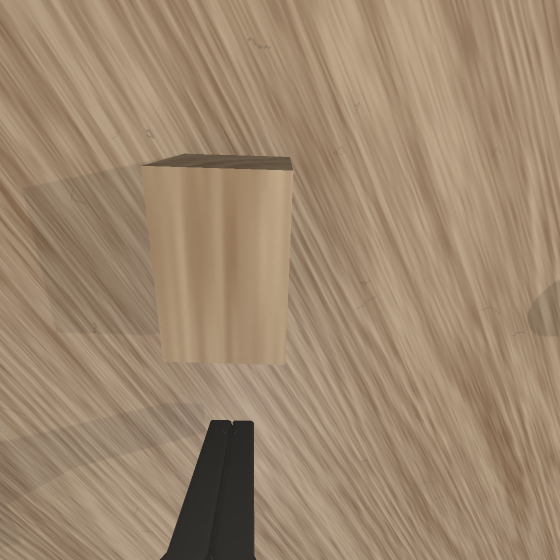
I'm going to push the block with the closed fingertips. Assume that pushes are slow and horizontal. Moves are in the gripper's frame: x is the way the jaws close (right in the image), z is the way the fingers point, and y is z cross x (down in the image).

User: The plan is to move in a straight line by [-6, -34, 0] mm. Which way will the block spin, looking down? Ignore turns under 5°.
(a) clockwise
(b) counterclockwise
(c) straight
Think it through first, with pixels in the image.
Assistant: The push goes from [232, 436] to [196, 306].
In the image, it goes mostly up.
The center of mass is at [231, 251].
The push's line passes left of the center of mass.
Pushing up, left of the center of mass, turns it clockwise.
Answer: a

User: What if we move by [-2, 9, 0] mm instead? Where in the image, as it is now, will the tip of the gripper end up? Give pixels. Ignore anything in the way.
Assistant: [227, 464]

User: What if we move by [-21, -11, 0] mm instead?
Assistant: [136, 398]

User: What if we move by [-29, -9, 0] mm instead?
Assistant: [101, 403]

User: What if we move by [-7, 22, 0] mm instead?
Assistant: [206, 500]
